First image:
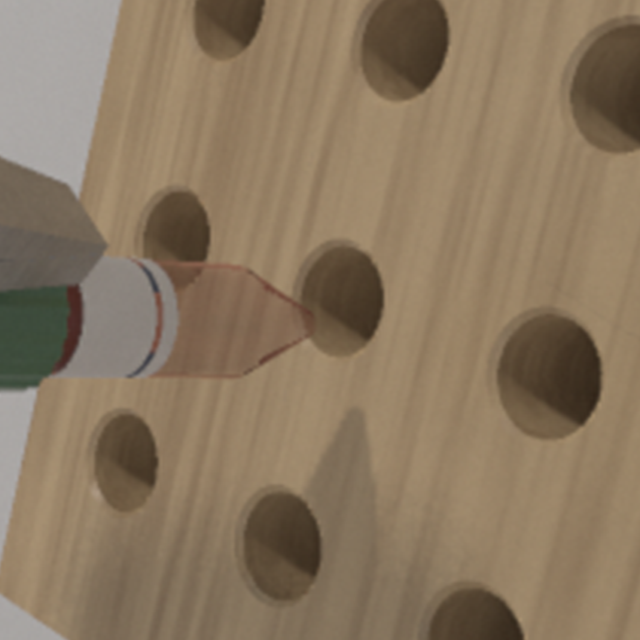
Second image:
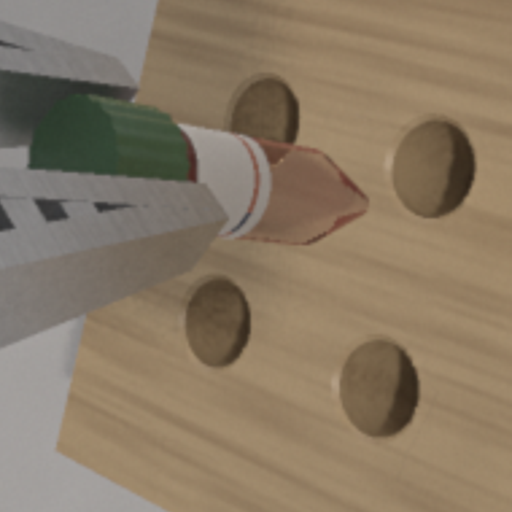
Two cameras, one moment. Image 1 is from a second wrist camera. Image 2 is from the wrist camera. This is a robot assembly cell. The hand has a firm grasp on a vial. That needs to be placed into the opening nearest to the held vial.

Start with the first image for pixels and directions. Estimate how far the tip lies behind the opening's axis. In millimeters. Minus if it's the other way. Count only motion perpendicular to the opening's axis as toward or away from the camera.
-4.0

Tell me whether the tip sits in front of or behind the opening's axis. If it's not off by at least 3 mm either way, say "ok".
In front
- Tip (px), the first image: [305, 324]
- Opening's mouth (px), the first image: [336, 301]
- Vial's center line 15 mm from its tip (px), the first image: [160, 319]
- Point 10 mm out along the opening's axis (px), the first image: [248, 293]
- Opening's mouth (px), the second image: [429, 168]
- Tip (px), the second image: [359, 204]
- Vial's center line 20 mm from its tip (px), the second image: [208, 182]
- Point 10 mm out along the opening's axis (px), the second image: [364, 158]
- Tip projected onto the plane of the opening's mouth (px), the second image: [408, 210]
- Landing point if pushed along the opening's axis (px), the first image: [371, 329]
